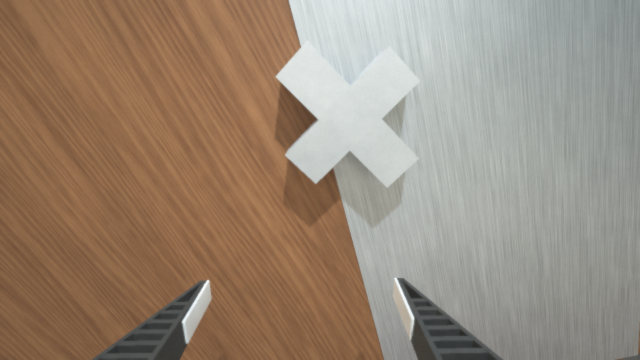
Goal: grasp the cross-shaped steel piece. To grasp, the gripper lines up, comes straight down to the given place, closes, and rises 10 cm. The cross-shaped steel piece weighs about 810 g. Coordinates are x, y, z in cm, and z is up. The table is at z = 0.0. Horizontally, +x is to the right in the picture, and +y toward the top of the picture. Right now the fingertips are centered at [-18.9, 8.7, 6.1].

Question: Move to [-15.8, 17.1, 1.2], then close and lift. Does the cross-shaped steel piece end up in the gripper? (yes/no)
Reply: yes

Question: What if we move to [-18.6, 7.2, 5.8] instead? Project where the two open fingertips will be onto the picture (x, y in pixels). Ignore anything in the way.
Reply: [220, 307] and [396, 304]

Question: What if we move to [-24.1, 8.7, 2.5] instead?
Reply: [154, 256] and [305, 254]
